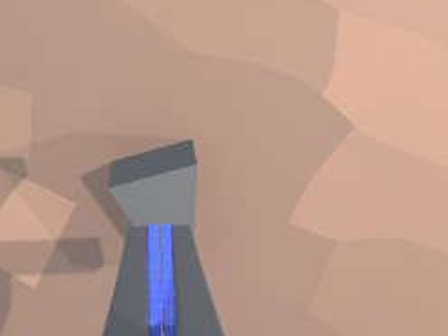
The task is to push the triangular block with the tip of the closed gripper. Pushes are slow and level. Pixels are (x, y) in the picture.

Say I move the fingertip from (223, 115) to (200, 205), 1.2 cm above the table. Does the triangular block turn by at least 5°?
No
